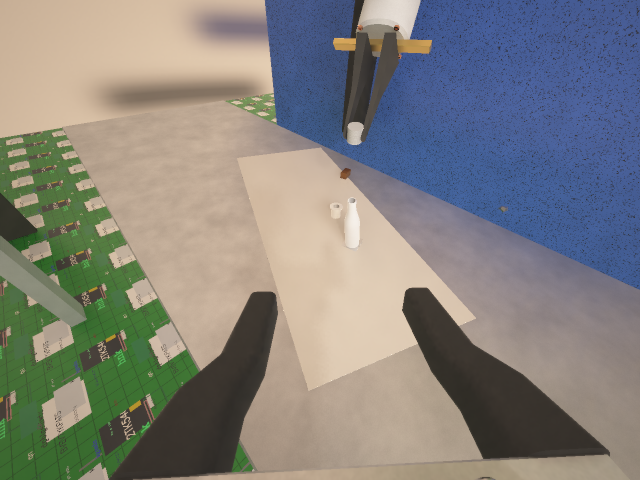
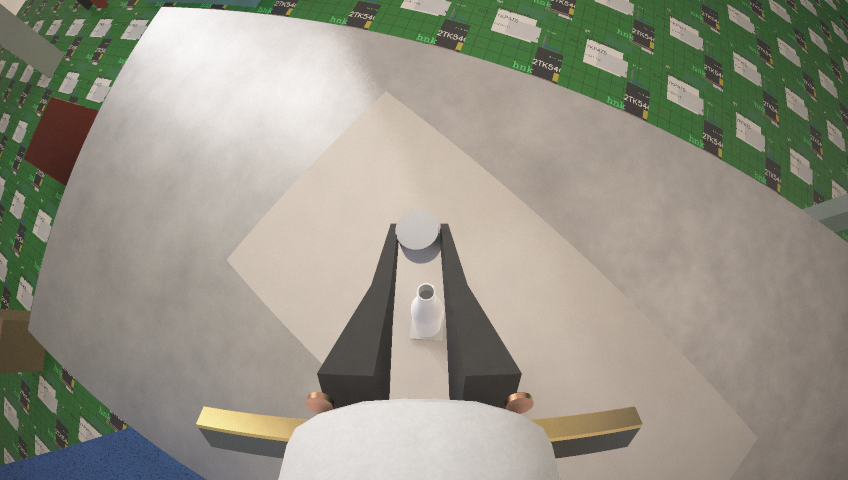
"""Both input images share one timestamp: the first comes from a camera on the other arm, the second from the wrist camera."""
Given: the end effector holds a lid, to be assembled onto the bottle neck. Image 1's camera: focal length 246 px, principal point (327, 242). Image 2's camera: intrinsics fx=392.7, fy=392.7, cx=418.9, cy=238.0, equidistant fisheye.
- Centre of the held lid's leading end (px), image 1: (354, 140)
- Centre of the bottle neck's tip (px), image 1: (351, 200)
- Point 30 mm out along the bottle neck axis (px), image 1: (351, 182)
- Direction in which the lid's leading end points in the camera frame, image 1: [0.00, 0.55, 0.84]
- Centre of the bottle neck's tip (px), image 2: (426, 291)
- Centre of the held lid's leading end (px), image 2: (421, 245)
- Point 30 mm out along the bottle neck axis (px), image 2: (425, 275)
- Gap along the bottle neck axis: 82.9 mm
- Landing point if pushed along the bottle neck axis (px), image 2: (424, 300)
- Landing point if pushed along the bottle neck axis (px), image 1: (354, 198)

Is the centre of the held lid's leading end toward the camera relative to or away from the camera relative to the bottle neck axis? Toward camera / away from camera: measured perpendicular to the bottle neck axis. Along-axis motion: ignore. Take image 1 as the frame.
Away

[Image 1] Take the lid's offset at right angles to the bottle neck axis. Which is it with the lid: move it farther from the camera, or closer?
Move it closer to the camera, 4.3 mm.

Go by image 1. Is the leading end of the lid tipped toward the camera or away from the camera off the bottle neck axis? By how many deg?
Away, 1 deg

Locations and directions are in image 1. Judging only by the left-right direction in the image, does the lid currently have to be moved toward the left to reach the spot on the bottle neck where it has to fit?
Yes

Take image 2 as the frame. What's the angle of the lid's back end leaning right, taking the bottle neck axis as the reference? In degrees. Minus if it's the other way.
-5
